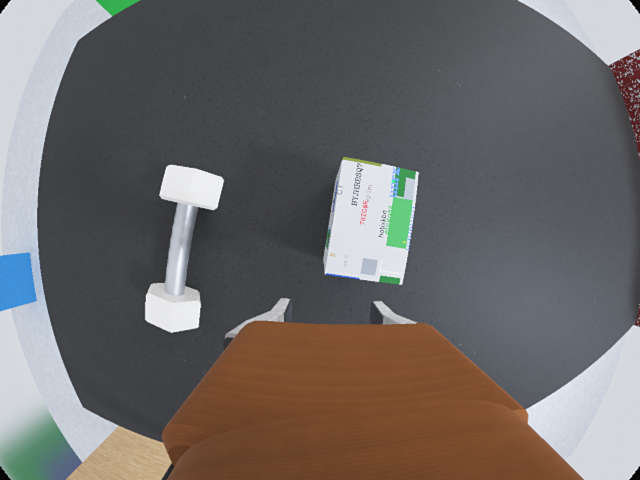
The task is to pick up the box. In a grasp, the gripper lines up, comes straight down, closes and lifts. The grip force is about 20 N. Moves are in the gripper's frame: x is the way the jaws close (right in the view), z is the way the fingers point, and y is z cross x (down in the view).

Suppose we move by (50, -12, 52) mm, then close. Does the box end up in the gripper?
No
